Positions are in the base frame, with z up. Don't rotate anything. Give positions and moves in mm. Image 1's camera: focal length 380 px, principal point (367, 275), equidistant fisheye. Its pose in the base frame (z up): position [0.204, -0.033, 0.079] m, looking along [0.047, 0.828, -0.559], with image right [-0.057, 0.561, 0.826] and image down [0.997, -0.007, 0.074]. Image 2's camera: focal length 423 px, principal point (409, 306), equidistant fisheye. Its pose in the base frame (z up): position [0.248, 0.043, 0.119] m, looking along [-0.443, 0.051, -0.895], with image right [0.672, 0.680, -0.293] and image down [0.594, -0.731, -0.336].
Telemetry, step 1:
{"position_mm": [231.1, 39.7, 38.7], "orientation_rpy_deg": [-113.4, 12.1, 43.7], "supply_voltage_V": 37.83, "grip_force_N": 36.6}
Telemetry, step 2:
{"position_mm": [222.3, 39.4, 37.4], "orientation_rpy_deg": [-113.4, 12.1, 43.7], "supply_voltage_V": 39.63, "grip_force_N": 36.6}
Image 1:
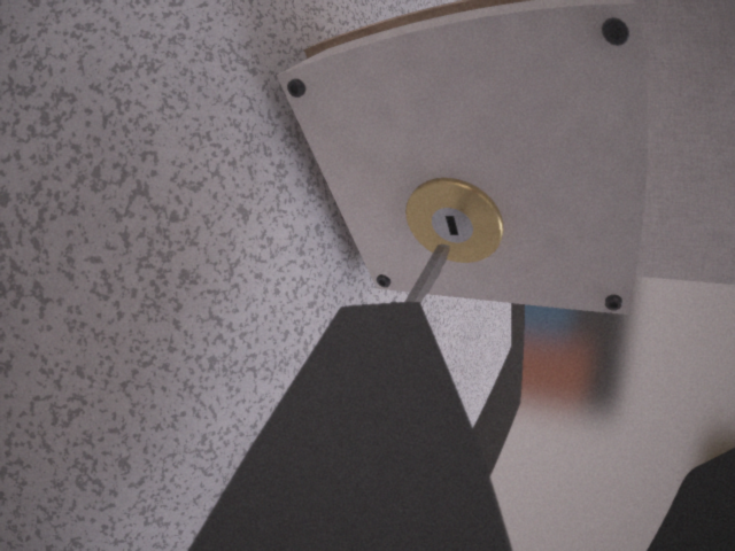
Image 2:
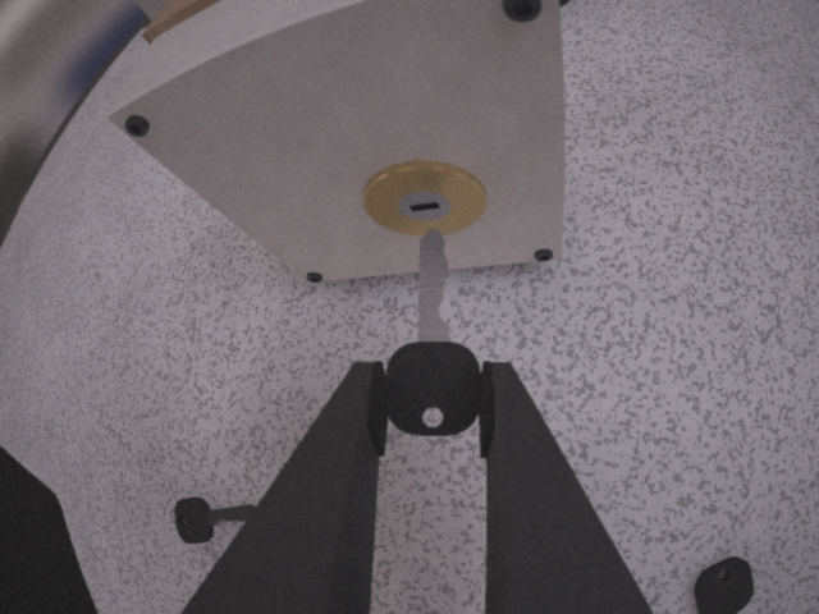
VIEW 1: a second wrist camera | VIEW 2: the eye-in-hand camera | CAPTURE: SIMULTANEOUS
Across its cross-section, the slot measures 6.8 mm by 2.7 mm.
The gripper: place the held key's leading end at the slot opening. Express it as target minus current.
[-6.4, 3.4, 0.2]
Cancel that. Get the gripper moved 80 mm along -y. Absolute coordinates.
[222.3, -40.6, 37.4]
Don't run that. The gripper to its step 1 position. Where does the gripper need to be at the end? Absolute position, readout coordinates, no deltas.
[231.1, 39.7, 38.7]
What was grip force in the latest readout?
36.6 N
